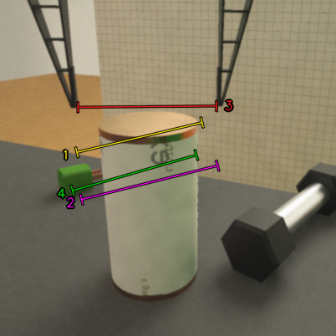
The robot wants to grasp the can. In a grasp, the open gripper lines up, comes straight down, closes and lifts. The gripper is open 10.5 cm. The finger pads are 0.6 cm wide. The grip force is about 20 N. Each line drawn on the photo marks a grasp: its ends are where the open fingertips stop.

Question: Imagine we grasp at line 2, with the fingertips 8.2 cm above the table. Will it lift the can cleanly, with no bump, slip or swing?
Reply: Yes
